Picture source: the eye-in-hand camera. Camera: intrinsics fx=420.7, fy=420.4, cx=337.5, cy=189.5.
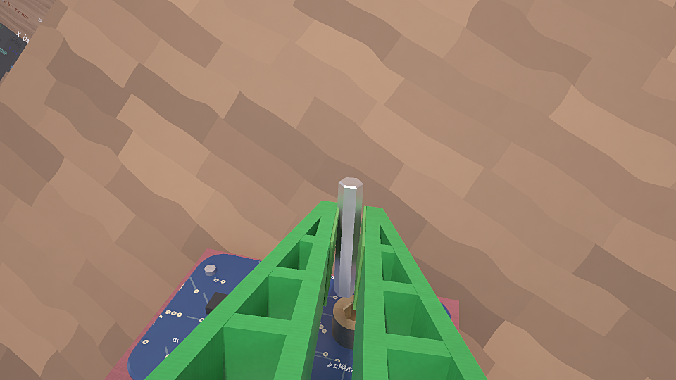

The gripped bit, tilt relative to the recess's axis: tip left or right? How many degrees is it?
1° right

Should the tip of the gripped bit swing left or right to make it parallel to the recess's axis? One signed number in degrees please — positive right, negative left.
-1

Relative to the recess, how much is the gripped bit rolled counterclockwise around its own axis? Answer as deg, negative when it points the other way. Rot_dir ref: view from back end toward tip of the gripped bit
8

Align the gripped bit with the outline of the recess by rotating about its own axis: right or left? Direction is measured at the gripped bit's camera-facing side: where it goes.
left

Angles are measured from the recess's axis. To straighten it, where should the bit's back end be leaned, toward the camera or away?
It should be leaned toward the camera.

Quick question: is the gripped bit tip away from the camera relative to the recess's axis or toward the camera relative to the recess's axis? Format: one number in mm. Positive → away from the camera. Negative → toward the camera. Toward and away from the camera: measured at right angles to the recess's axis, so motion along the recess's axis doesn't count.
2.2

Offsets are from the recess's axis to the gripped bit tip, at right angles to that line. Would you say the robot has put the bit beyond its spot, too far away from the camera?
Yes

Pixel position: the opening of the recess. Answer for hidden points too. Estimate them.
[355, 311]

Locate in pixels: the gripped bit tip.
[344, 291]

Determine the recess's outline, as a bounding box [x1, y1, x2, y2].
[344, 303, 366, 320]

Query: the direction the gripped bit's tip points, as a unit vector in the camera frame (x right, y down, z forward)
[-0.04, 0.89, 0.46]

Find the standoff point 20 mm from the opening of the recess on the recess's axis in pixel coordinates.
[360, 262]

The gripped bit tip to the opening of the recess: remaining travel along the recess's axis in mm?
5.7 mm

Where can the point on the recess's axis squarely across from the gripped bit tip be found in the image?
[356, 298]

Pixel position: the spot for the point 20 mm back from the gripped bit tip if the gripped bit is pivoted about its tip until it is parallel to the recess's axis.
[348, 239]

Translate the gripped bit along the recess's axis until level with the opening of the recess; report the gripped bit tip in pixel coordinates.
[343, 305]
